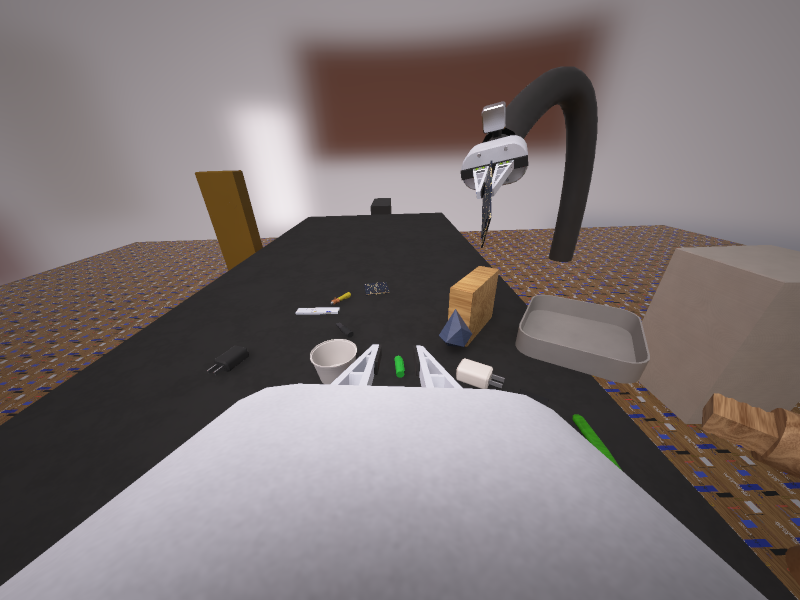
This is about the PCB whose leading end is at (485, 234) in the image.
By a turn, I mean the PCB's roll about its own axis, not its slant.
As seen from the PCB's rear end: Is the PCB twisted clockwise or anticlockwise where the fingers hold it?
anticlockwise
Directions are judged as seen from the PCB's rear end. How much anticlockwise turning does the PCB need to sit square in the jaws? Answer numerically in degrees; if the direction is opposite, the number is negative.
-15.9
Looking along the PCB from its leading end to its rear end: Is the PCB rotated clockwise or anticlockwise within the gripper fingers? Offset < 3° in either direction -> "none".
clockwise
